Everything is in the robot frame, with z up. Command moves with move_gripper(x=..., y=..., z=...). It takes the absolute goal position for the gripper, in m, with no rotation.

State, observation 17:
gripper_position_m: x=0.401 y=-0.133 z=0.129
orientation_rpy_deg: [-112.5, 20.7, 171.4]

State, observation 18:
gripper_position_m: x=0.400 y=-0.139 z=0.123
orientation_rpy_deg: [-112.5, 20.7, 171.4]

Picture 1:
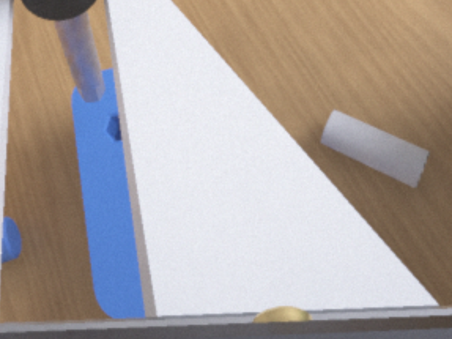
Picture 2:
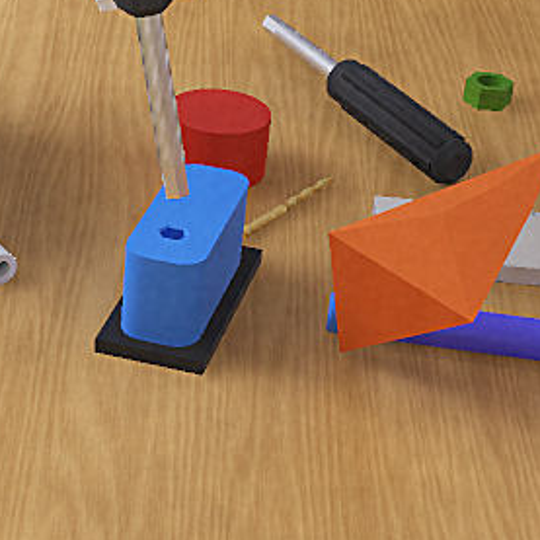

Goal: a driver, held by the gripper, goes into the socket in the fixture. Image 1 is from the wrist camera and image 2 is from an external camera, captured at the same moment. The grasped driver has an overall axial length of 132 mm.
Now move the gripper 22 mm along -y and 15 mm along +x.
move_gripper(x=0.415, y=-0.161, z=0.123)
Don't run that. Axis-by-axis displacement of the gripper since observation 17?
x=-0.001 y=-0.006 z=-0.006
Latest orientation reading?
[-112.5, 20.7, 171.4]
